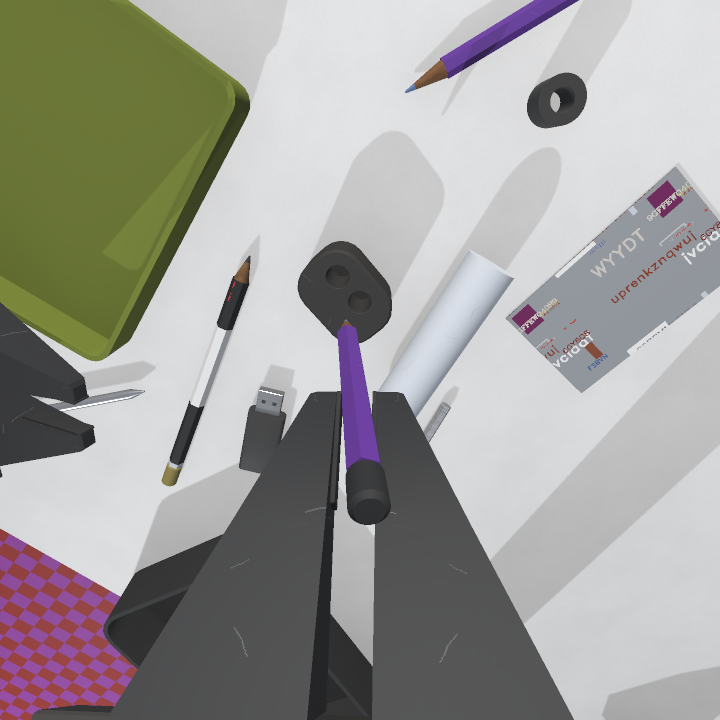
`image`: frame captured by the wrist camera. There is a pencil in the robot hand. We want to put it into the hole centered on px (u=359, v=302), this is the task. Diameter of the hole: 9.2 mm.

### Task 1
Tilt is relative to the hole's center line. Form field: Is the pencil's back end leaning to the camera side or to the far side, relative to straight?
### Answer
The back end leans 2° to the camera side.

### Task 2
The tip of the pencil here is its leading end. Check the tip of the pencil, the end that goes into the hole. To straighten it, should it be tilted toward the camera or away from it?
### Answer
Toward the camera

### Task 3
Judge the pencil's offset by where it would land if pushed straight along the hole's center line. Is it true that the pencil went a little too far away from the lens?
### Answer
Yes

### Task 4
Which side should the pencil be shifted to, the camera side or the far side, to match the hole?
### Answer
The camera side, 3.9 mm.

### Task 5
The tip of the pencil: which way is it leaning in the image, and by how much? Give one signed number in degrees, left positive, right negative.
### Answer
6°

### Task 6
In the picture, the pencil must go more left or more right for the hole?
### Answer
More right

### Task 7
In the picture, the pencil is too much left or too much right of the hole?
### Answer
Too much left
